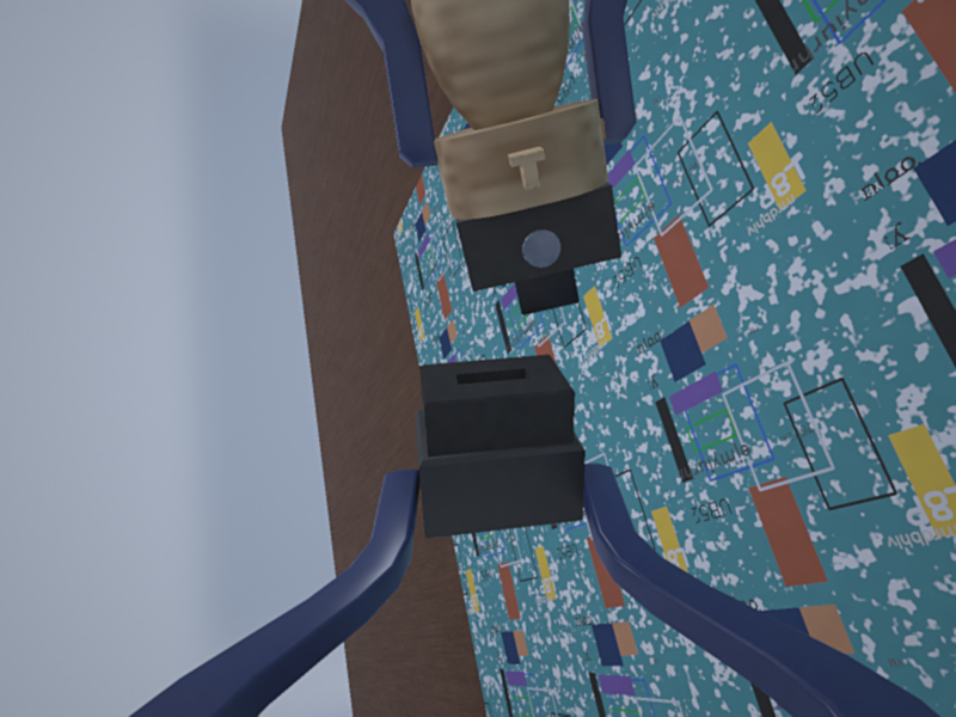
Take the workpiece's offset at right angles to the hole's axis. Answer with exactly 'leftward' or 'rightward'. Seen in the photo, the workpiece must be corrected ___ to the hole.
leftward

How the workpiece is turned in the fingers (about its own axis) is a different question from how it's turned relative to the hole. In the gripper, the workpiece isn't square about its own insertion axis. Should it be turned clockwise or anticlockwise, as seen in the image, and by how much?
anticlockwise, 7°

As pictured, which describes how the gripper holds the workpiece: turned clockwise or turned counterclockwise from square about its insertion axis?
It's held turned clockwise from square.

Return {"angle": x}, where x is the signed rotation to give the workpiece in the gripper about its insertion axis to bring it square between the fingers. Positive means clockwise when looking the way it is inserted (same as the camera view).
{"angle": -7}

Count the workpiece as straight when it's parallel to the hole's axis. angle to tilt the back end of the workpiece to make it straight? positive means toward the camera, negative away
-3°

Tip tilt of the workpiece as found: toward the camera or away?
As found, the tip is tilted 3° away from the camera.

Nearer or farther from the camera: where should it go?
nearer

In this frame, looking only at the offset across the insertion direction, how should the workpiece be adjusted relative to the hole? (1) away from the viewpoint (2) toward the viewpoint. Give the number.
2

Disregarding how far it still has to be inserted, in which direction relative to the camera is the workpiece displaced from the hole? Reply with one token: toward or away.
away

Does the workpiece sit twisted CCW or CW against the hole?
It sits twisted 7° CW.

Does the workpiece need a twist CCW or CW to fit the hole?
It needs a 7° twist CCW.

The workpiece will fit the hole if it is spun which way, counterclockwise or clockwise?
counterclockwise

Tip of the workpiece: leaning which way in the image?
Right
